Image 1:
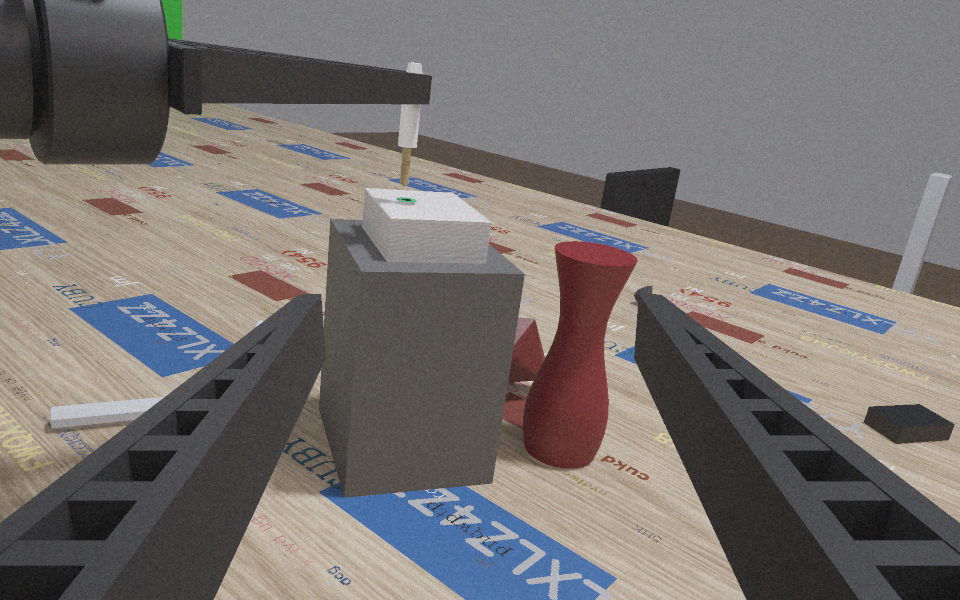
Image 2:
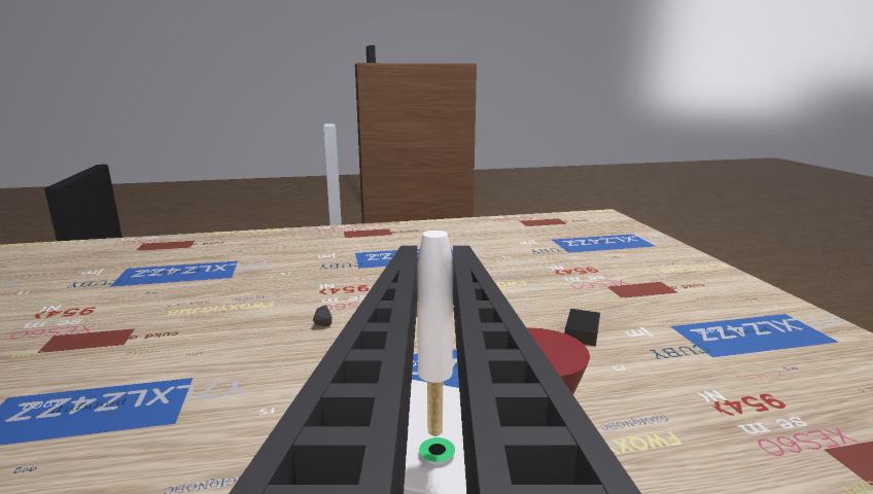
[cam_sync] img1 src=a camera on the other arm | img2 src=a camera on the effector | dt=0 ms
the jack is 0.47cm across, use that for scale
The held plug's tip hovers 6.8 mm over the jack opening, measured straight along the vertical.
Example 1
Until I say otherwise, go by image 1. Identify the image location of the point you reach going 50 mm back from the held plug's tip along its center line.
[414, 73]

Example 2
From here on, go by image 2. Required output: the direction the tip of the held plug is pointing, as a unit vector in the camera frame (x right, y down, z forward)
[0.00, 0.95, 0.32]

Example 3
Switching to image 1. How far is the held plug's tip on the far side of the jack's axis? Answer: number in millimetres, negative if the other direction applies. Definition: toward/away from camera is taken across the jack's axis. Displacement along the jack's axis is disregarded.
-0.6

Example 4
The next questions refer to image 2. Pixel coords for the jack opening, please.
[437, 449]

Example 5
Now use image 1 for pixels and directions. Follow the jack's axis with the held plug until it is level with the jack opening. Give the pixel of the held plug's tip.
[402, 199]

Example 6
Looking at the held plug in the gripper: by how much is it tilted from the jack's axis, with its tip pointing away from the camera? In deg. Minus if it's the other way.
0.0

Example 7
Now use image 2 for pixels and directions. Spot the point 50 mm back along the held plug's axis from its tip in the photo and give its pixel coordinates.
[435, 252]

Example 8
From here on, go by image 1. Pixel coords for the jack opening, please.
[406, 199]

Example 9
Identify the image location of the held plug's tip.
[403, 185]

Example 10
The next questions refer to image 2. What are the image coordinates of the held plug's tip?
[435, 432]

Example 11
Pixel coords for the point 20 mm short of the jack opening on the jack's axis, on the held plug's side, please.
[437, 385]

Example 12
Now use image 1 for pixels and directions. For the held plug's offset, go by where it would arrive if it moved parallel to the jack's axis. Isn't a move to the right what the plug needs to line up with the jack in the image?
Yes

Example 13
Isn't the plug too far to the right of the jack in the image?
No

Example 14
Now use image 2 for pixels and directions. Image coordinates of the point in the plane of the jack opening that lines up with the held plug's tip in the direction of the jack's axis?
[435, 454]

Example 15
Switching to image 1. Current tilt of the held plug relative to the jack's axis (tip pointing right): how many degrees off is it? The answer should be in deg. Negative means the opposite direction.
0.0

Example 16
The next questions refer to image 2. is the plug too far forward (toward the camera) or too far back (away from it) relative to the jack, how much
too far forward, 2.0 mm

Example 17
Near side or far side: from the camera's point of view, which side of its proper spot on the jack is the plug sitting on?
Near side
